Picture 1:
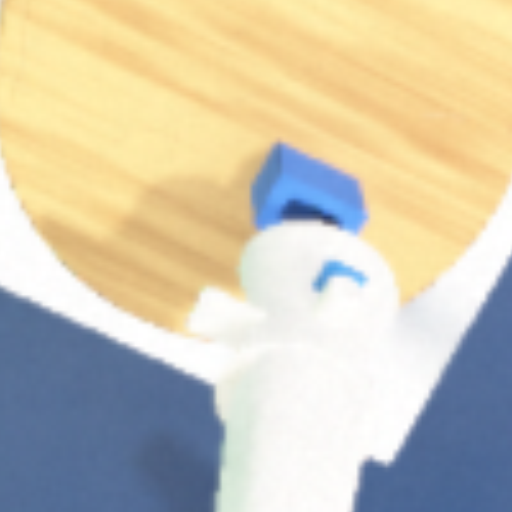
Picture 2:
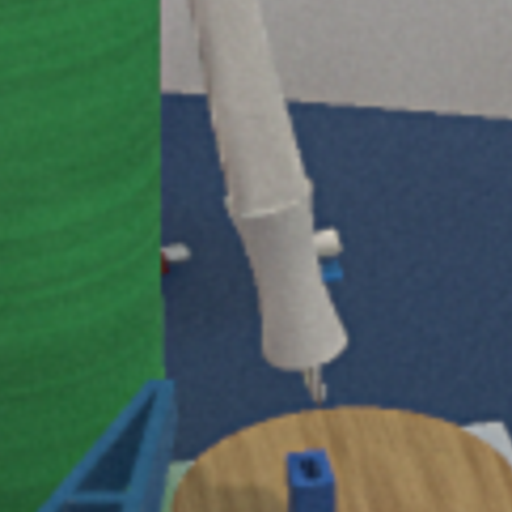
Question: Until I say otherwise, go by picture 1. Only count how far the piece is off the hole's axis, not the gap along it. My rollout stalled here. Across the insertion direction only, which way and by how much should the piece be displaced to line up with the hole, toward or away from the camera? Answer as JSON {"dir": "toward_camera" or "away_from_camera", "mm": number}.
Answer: {"dir": "away_from_camera", "mm": 1.3}

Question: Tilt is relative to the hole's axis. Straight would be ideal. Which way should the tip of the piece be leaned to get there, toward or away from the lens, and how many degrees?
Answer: Away from the lens, 5°

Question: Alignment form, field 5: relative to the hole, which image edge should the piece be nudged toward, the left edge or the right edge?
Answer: Left edge

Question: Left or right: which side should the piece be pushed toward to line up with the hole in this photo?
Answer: left

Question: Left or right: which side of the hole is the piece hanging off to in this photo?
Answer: right

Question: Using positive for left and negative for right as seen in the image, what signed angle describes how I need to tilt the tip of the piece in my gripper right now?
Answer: 9°

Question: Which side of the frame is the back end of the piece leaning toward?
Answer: Left
